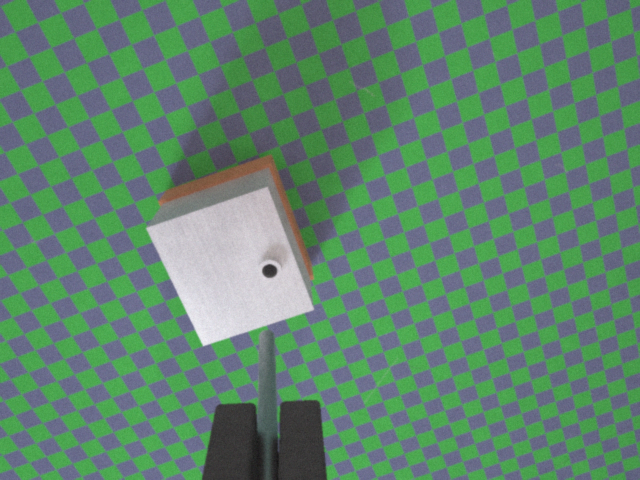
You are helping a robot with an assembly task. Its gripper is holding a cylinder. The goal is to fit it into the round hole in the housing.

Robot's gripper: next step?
It's lined up and straight, so guide it straight in.
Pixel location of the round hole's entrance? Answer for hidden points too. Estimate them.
(269, 271)
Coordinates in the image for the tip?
(267, 336)
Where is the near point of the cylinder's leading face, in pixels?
(267, 329)
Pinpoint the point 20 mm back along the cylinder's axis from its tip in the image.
(267, 383)
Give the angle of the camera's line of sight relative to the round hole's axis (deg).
25
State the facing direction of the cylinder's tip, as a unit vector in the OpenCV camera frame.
[-0.10, -0.37, 0.92]
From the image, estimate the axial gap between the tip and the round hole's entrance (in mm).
42
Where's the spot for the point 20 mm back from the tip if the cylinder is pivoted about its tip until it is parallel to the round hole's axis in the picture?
(265, 382)
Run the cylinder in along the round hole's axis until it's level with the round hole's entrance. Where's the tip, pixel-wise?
(269, 272)
